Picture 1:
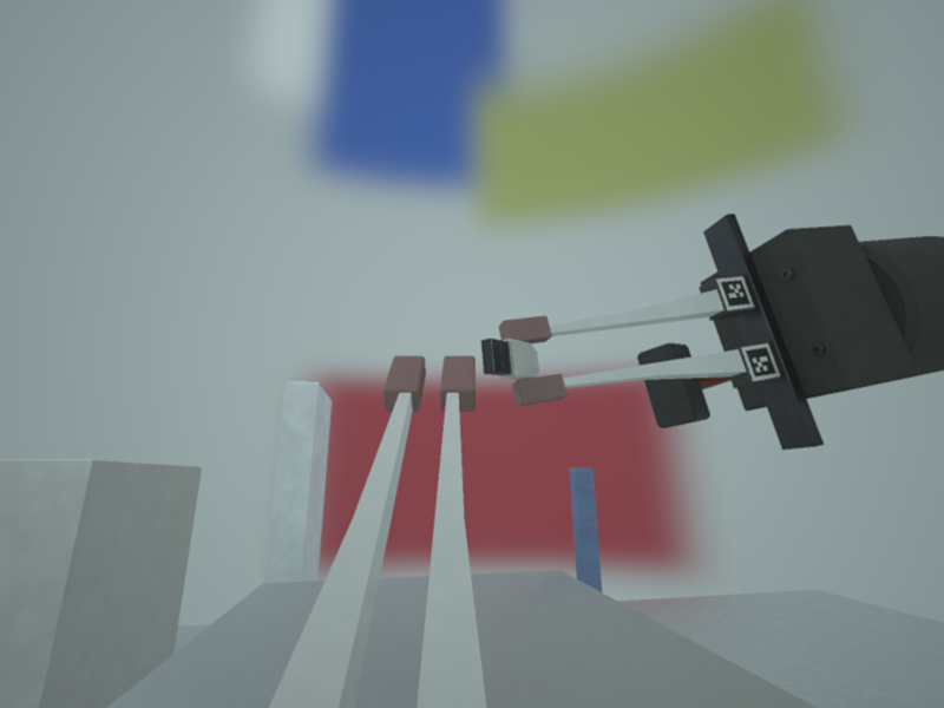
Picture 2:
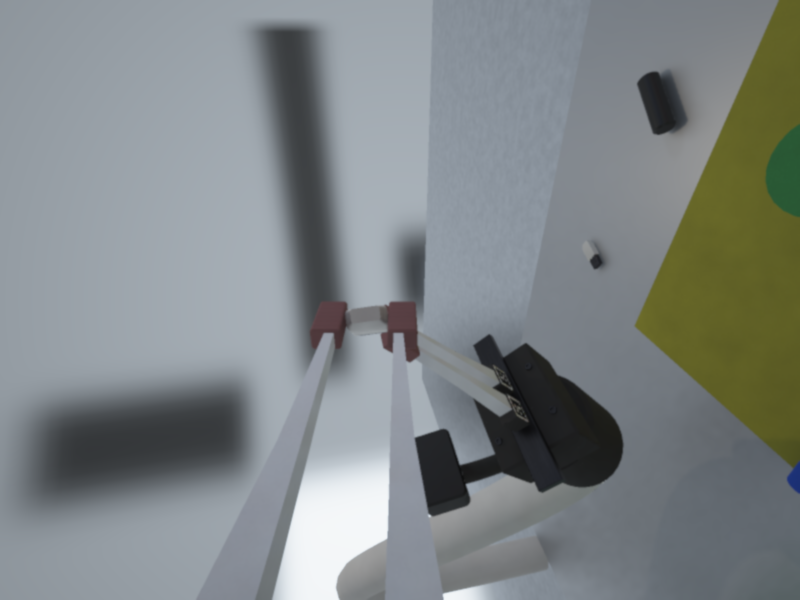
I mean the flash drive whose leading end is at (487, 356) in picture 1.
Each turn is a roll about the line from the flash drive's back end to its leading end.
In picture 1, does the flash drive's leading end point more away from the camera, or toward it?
Toward

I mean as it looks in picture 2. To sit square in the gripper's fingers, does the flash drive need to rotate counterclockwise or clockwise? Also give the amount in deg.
8 degrees clockwise

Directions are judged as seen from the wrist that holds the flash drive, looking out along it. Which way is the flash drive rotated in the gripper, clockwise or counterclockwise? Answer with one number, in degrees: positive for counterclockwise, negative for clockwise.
8

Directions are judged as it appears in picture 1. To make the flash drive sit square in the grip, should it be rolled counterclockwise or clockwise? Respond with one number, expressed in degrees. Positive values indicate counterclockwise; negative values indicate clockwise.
8

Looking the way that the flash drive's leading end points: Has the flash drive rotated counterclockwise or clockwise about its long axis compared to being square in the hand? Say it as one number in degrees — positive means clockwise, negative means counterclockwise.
-8
